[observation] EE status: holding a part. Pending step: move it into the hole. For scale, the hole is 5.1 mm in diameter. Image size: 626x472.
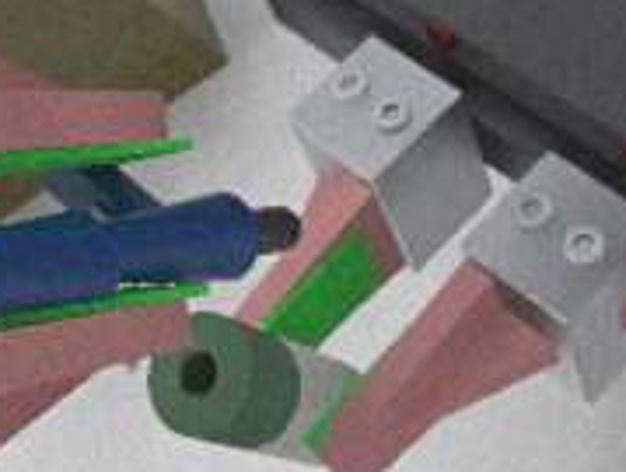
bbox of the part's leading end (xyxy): [272, 209, 301, 246]
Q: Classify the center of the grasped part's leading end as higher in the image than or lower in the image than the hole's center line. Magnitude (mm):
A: higher, 17 mm
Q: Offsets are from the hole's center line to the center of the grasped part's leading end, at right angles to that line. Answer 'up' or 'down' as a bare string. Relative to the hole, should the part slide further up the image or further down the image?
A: down
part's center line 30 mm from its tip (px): (53,260)
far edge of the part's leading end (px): (272,222)
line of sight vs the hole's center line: 37°
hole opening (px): (198,373)
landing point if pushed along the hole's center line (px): (347,260)
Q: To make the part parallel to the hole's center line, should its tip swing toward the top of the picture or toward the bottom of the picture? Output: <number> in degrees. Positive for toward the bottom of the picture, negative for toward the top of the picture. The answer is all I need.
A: 22
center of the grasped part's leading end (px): (287,227)
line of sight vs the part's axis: 38°
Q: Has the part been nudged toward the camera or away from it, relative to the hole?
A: Toward it
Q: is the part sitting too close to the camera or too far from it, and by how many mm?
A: too close to the camera, 13 mm
